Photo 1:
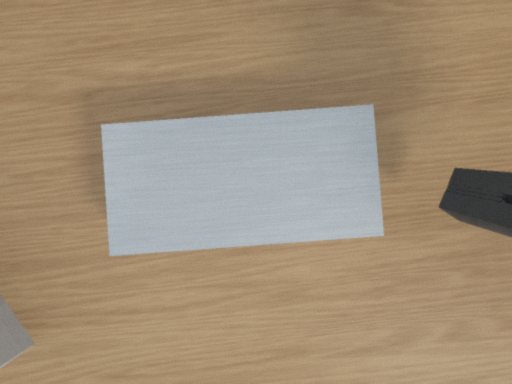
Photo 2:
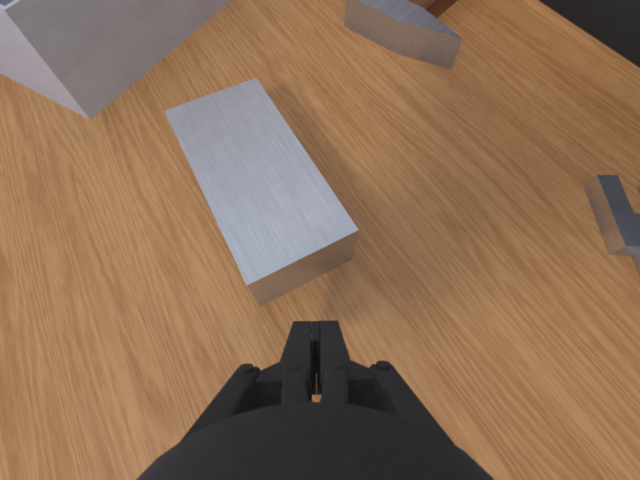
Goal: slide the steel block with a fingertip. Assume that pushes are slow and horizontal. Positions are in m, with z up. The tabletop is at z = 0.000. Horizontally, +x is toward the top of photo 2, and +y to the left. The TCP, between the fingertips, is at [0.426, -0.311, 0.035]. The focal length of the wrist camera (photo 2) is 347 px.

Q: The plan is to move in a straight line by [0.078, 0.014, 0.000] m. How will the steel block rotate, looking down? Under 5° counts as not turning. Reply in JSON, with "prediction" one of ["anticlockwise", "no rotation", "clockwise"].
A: {"prediction": "anticlockwise"}
